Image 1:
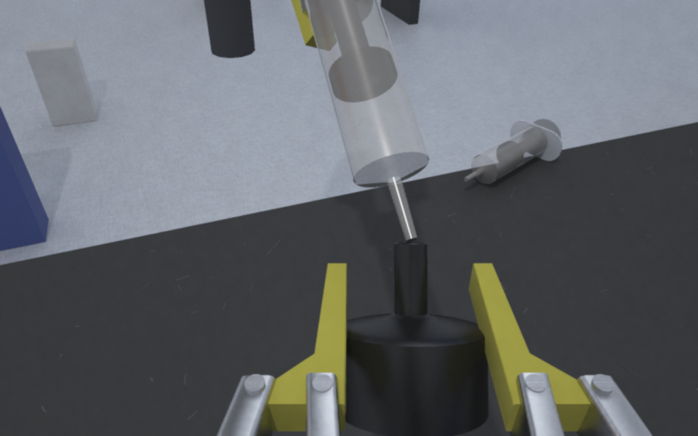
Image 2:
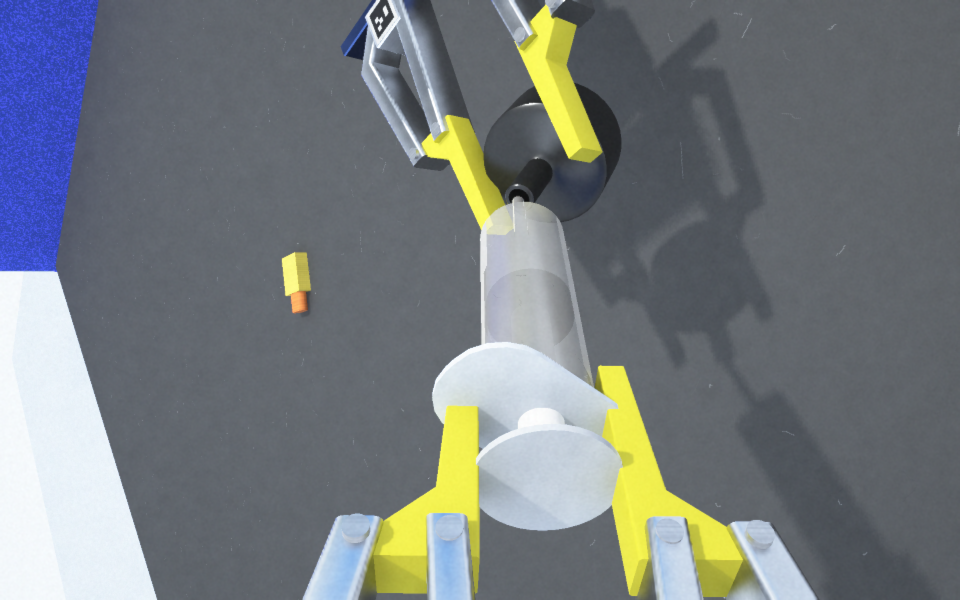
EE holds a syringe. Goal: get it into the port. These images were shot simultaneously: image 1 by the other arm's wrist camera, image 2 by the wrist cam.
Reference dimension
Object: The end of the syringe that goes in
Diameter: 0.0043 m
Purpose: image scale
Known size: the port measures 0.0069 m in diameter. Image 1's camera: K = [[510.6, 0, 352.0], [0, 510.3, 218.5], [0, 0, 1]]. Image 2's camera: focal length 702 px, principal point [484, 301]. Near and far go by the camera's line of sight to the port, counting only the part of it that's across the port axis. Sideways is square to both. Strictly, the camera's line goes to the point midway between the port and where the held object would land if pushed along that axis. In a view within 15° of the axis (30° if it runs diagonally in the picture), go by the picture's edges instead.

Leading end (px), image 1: [411, 239]
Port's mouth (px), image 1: [410, 242]
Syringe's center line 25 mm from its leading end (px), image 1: [389, 163]
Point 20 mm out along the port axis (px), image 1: [410, 174]
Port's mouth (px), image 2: [519, 198]
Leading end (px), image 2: [518, 201]
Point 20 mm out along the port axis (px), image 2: [496, 229]
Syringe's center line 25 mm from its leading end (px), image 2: [522, 243]
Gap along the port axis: 1 mm
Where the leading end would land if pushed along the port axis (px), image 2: [518, 200]
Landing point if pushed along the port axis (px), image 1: [411, 242]
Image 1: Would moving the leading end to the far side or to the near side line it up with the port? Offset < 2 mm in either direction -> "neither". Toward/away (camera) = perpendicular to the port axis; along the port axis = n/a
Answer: neither
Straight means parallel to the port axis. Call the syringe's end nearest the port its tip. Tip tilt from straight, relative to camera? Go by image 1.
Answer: 15° toward the camera.
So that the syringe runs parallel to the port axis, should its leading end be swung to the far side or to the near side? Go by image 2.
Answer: Near side
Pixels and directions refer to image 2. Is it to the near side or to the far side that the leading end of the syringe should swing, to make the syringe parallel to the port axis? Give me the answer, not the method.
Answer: Near side
